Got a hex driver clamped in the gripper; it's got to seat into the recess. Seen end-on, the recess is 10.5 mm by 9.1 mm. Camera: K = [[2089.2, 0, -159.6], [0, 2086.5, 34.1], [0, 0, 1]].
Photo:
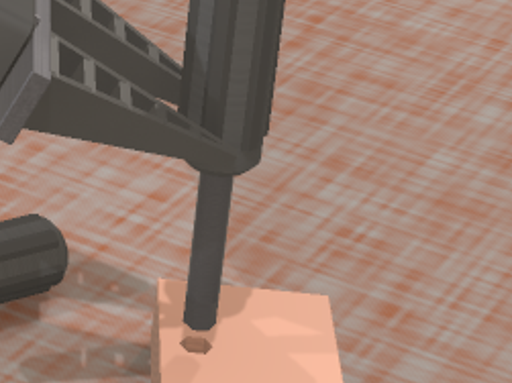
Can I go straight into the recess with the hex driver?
No. Twist the hex driver 2° clockwise, as seen from its back end. Then guide it straight in.
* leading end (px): (199, 324)
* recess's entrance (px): (196, 345)
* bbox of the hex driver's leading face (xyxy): [185, 317, 212, 331]
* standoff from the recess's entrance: 7.4 mm
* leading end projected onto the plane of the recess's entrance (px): (196, 345)
